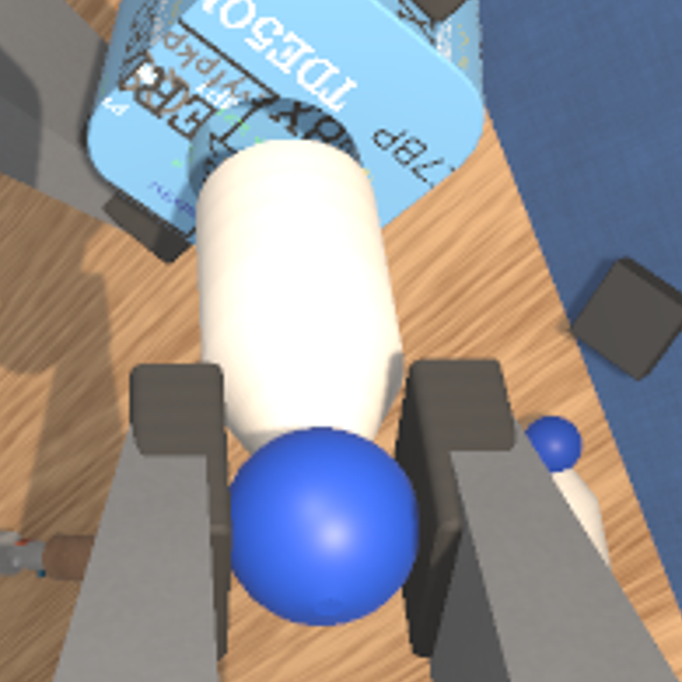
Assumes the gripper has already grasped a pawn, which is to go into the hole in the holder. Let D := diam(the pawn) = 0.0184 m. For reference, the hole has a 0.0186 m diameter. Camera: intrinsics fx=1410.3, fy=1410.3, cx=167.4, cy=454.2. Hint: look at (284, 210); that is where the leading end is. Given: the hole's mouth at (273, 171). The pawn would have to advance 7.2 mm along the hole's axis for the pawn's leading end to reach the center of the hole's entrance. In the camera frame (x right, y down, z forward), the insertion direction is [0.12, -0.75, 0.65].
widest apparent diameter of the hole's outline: 175 px
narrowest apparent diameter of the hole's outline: 141 px
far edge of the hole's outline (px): (266, 238)
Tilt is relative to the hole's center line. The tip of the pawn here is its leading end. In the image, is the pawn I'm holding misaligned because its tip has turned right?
No
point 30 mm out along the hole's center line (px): (251, 372)
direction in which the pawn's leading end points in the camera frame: [-0.02, -0.75, 0.66]
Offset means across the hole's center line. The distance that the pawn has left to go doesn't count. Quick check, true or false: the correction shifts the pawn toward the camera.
False
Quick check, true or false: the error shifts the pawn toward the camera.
True
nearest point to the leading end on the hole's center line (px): (268, 214)
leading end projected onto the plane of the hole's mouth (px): (289, 166)
